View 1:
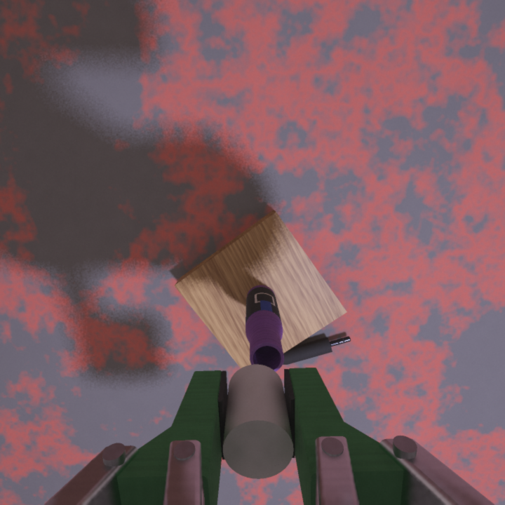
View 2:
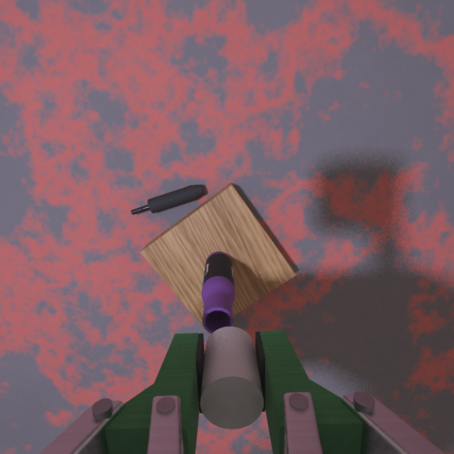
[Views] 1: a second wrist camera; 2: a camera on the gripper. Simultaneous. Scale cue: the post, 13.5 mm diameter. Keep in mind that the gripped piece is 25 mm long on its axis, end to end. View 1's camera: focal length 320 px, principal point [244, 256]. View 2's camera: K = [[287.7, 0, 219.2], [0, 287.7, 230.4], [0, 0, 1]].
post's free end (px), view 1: [267, 358]
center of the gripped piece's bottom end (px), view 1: [255, 388]
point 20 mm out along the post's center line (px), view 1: [270, 390]
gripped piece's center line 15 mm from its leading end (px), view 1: [257, 420]
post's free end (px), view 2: [217, 321]
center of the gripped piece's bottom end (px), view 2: [229, 347]
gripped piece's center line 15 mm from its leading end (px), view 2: [231, 377]
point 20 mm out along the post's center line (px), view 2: [217, 352]
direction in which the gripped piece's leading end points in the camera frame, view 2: [0.01, -0.23, 0.97]
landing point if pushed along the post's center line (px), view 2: [228, 320]
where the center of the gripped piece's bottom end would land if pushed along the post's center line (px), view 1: [254, 359]
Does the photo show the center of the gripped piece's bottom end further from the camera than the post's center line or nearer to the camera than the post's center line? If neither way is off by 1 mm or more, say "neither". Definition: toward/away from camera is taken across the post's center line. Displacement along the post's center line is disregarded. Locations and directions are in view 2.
neither
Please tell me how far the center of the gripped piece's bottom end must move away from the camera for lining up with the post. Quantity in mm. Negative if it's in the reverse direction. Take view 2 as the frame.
0
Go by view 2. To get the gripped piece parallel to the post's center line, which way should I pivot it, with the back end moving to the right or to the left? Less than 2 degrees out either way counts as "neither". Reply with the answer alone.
neither
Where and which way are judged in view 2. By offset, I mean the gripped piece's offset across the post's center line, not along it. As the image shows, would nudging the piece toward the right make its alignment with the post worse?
Yes
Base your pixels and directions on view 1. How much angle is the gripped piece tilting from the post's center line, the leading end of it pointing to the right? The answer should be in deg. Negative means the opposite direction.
0
